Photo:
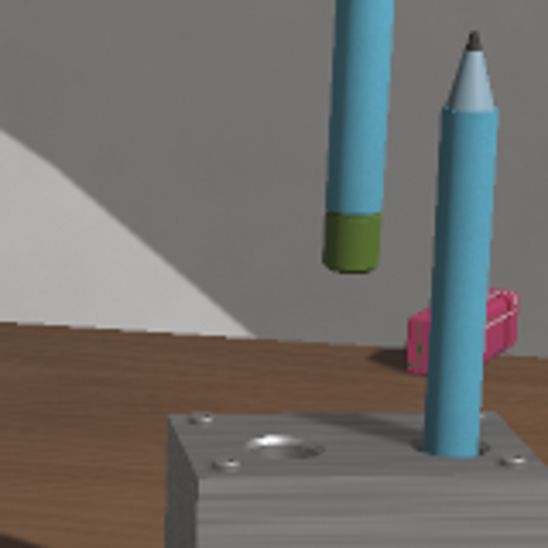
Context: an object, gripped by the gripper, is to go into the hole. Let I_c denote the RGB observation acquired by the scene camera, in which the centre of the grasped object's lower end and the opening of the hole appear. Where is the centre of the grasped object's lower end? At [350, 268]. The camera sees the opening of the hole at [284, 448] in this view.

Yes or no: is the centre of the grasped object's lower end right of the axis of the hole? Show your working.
Leading end at [350, 268], hole at [284, 448]
Gap along the axis ≈ 31.3 mm
Pushed straight in, it lands at [342, 445]
Its miss has a component of 57.8 px right
Scale that way ≈ 5.77 px/mm
Offset = 57.8 / 5.77 = 10.0 mm
=> yes
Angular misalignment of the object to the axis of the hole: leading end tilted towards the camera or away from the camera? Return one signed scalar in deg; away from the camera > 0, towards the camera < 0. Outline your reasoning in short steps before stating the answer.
If it were straight, the object would be seen about 78° from end-on
It's seen about 76° from end-on
Its top leans 78 - 76 = 2° towards the camera, so its leading end points away from the camera
=> 2
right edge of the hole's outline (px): [319, 449]
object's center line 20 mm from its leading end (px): [356, 152]
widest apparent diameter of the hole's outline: 70 px
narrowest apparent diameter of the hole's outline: 19 px
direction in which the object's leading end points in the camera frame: [-0.04, 0.94, 0.33]
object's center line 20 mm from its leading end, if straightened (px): [355, 152]
